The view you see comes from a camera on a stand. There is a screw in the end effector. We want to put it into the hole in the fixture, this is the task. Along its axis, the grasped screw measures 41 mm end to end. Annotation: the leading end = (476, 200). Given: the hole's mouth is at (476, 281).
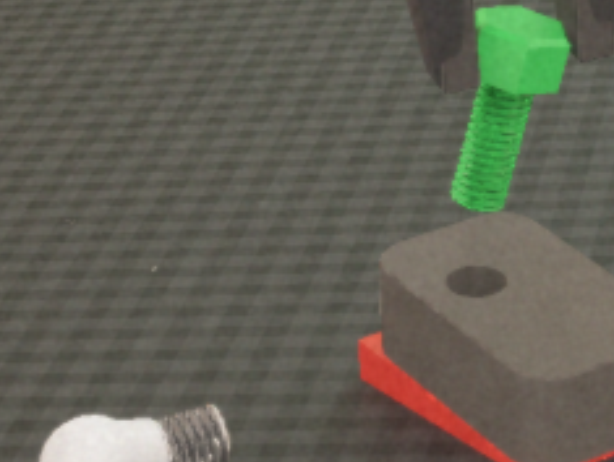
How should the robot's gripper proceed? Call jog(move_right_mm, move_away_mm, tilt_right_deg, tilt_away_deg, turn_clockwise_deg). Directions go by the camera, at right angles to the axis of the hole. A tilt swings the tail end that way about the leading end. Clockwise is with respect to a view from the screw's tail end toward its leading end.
jog(-0.3, 4.2, -14, -5, 0)
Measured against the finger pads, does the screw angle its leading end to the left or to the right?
Left
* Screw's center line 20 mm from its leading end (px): (499, 115)
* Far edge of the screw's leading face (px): (476, 189)
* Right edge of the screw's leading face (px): (503, 206)
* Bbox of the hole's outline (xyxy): [445, 265, 507, 297]
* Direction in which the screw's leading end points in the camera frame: [-0.18, 0.87, 0.45]
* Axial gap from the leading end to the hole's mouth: 22.5 mm
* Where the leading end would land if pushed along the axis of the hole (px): (477, 291)
